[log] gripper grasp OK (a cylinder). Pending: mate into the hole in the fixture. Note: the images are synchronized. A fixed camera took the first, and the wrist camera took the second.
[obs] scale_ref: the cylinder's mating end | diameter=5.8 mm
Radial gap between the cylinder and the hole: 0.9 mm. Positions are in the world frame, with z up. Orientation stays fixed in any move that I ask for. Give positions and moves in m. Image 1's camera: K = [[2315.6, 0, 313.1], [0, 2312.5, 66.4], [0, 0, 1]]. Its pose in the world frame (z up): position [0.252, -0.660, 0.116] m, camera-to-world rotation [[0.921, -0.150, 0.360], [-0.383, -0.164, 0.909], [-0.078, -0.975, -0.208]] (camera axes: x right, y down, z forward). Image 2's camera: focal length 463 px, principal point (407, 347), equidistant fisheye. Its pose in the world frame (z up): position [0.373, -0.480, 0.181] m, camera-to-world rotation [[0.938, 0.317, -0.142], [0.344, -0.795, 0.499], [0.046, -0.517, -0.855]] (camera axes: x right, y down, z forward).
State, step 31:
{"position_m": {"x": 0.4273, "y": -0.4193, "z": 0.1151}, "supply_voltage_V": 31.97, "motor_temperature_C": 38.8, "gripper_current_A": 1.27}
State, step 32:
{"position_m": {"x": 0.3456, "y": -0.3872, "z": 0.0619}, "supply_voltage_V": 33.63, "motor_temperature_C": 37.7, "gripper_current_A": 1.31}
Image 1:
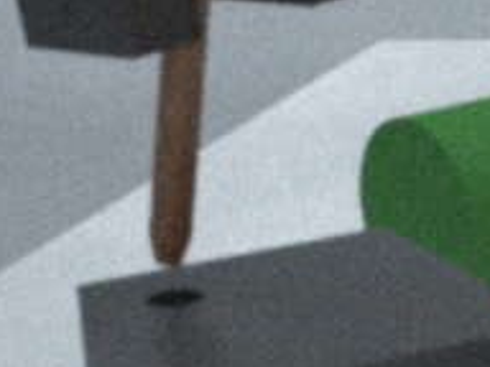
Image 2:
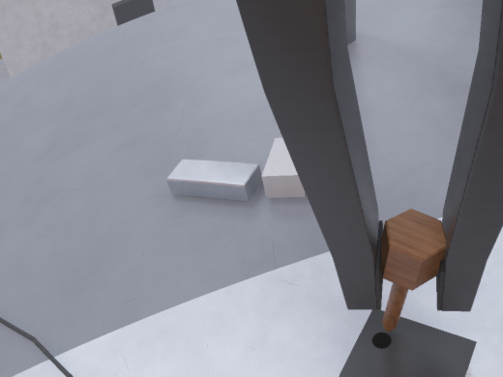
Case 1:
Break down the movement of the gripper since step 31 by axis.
{"x": -0.0817, "y": 0.0321, "z": -0.0532}
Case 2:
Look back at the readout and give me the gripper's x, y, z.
{"x": 0.3456, "y": -0.3872, "z": 0.0619}
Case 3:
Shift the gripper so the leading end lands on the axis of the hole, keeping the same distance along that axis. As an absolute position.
{"x": 0.3446, "y": -0.3918, "z": 0.0619}
